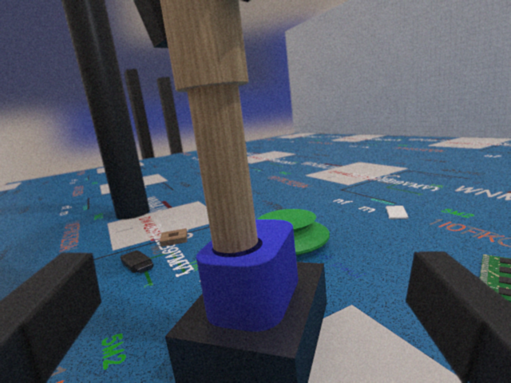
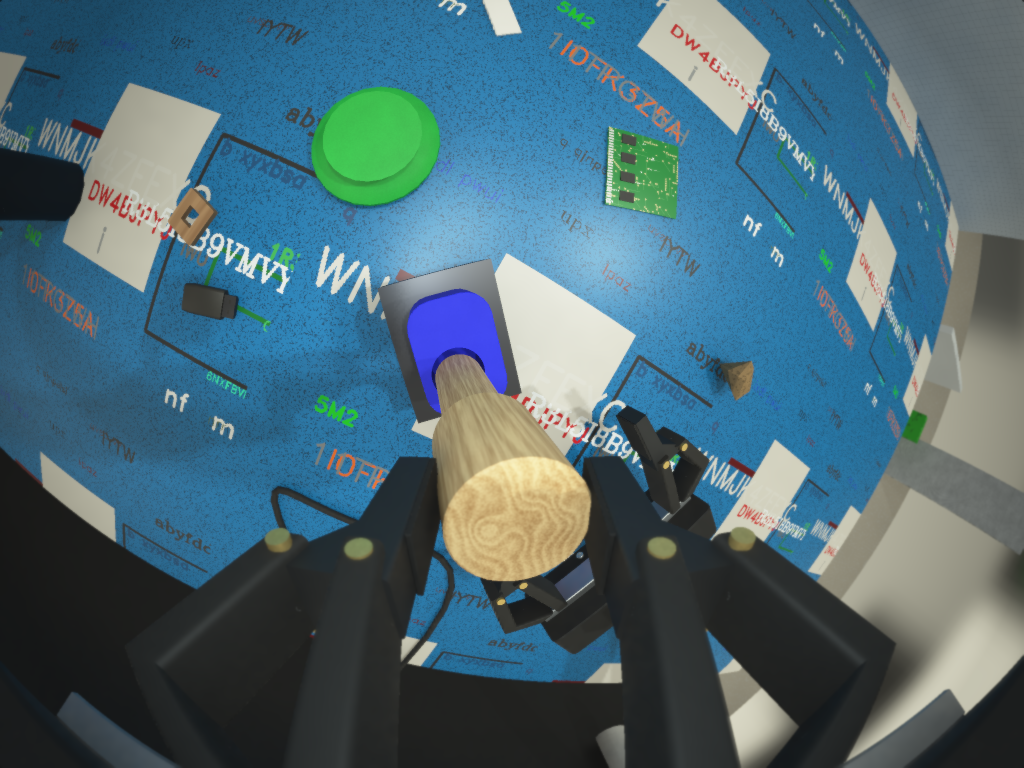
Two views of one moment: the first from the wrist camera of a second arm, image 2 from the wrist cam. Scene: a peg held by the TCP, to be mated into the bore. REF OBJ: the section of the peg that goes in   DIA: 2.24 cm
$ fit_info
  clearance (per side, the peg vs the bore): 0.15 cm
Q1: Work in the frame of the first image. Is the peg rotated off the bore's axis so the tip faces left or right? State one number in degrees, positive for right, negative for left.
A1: 0
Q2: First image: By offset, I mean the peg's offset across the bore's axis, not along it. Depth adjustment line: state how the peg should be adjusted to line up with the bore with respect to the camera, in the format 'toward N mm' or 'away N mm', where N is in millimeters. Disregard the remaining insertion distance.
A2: away 1.0 mm
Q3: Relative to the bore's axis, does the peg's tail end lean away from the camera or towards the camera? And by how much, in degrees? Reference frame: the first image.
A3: 0°
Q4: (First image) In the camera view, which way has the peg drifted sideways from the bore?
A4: To the left
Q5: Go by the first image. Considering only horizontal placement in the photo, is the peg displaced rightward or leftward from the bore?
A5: It's displaced leftward.
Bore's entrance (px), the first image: (237, 245)
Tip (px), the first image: (235, 242)
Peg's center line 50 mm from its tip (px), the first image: (220, 141)
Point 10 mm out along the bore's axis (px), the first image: (234, 226)
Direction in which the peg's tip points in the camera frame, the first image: [0.12, 0.96, 0.25]
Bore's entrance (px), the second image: (458, 374)
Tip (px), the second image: (459, 377)
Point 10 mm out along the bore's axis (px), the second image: (460, 379)
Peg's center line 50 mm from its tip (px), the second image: (474, 415)
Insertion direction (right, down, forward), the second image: [-0.23, -0.28, 0.93]
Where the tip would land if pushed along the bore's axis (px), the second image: (458, 376)
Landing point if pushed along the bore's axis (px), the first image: (236, 246)
